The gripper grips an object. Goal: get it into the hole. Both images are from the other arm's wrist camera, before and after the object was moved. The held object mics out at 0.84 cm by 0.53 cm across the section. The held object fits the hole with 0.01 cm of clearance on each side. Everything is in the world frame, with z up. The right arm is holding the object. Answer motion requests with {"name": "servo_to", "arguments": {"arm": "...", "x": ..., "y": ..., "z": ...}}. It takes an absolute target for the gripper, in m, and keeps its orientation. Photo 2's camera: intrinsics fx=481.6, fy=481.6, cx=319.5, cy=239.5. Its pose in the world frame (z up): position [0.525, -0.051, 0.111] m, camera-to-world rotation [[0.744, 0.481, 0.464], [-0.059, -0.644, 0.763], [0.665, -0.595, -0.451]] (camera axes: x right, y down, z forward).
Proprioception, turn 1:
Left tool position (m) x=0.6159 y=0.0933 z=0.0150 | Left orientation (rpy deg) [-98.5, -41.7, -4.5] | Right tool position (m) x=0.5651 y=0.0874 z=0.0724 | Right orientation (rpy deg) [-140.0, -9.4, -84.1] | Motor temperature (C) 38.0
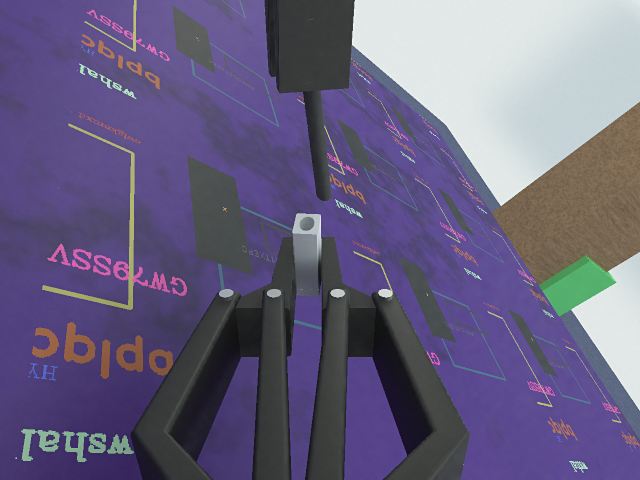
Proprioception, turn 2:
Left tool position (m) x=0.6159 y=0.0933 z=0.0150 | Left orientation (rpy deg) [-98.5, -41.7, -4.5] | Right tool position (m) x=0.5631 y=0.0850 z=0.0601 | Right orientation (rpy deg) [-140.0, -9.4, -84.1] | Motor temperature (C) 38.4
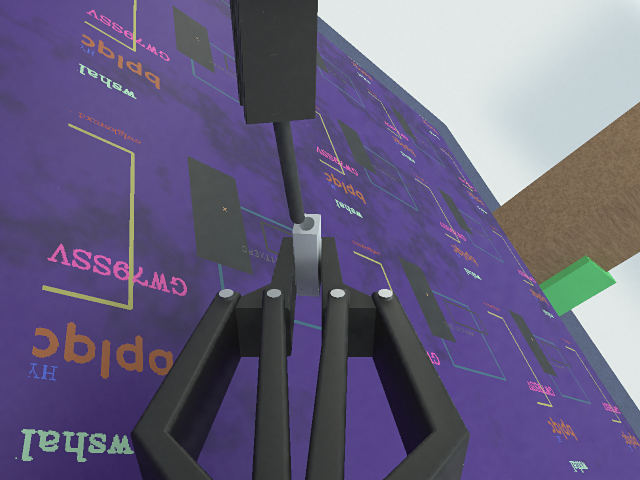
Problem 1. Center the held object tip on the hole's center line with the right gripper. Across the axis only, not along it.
{"name": "servo_to", "arguments": {"arm": "right", "x": 0.5655, "y": 0.0843, "z": 0.0624}}
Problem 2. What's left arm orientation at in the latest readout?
[-98.5, -41.7, -4.5]
